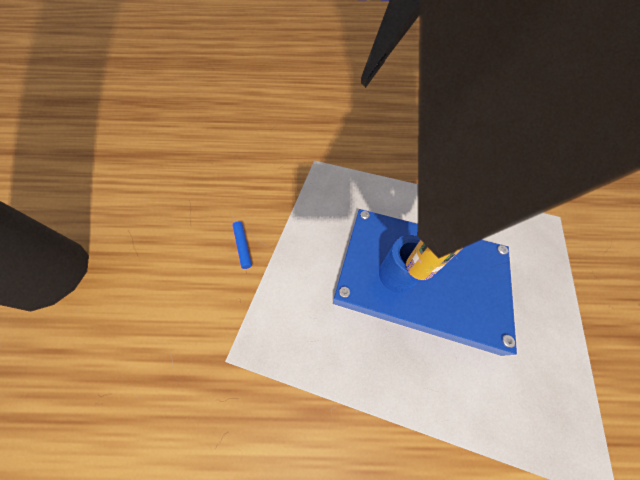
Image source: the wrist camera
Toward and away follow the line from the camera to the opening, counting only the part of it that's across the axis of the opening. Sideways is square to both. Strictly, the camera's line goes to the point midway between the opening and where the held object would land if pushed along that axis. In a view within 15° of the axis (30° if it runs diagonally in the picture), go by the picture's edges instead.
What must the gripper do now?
Tilt the held cell's top 3° farther from the camera, pivoting on its tip. Shift the held cell 6.5 mm left and 5.5 mm farther from the camera. Then slide it straight in.
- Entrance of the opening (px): (414, 253)
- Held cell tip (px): (420, 266)
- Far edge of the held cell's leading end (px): (428, 257)
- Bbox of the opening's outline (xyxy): [400, 241, 428, 266]
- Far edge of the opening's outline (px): (422, 244)
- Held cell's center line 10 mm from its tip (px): (427, 258)
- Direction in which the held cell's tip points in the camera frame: [0.05, 0.47, 0.88]
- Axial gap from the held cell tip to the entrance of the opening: 2.1 mm
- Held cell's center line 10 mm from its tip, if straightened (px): (428, 258)
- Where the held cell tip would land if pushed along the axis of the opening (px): (418, 268)
